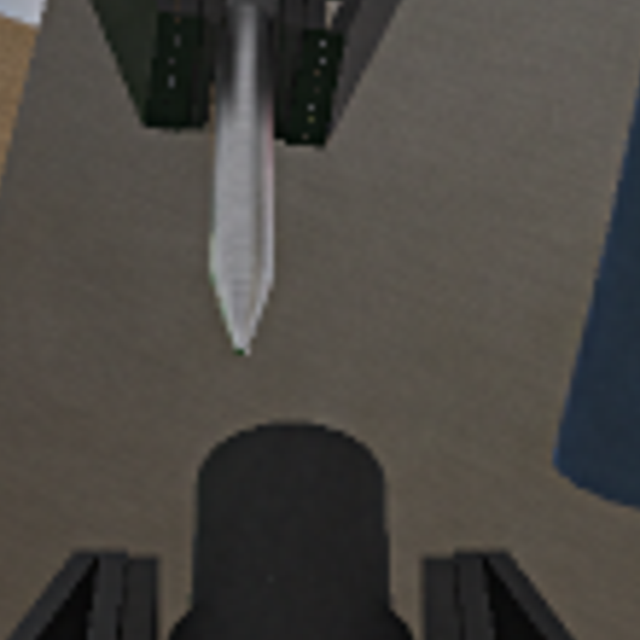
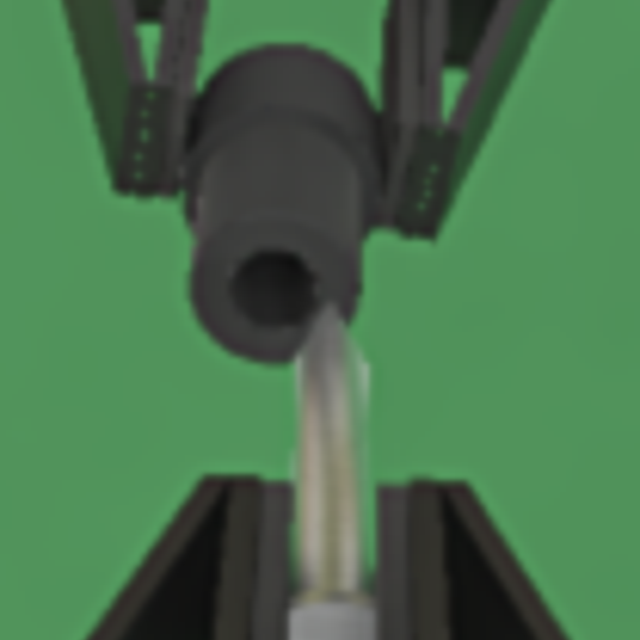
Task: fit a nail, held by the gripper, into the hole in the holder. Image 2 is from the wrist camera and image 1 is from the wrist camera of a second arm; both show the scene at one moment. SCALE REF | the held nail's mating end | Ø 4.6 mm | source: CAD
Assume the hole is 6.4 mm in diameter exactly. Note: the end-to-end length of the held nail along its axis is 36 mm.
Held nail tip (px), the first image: (240, 351)
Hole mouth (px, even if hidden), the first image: (290, 482)
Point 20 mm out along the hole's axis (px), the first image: (290, 262)
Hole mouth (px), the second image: (274, 291)
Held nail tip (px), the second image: (329, 308)
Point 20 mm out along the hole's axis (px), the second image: (264, 468)
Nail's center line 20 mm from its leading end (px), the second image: (331, 494)
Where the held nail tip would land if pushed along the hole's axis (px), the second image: (330, 248)
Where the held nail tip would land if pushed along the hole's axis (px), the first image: (238, 440)

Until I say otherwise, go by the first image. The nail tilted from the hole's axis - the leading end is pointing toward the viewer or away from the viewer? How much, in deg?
1° away

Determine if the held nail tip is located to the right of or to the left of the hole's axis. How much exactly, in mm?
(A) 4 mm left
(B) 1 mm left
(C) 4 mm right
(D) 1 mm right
A

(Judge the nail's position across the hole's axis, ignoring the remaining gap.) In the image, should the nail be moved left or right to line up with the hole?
Right

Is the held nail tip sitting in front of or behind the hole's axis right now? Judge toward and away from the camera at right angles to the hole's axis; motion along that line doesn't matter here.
In front

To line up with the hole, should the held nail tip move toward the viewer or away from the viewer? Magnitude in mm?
4 mm away

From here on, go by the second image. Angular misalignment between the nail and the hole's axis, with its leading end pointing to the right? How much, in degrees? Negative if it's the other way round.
-1

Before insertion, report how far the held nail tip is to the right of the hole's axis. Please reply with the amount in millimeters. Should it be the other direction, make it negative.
4
